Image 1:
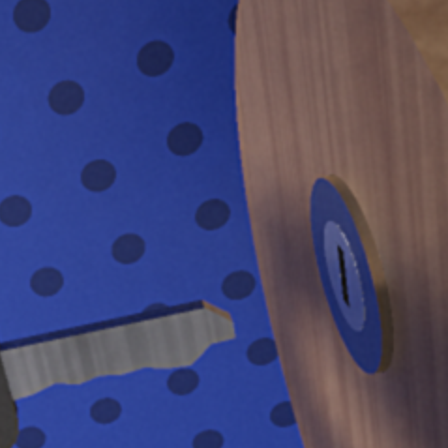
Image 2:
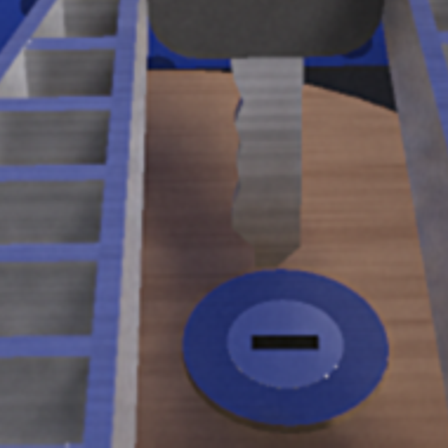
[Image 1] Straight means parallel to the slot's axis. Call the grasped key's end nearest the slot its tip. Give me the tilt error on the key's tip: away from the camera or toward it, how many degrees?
Toward the camera, 3°

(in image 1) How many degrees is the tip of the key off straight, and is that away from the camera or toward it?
3°, toward the camera

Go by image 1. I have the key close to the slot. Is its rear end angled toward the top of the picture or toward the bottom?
Top

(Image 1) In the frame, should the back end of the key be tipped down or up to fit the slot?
down

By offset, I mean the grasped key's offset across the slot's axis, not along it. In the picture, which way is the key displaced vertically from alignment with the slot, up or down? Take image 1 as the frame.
Down

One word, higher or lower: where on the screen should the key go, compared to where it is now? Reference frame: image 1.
higher

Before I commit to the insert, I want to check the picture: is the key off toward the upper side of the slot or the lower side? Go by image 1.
It's off toward the lower side in the picture.
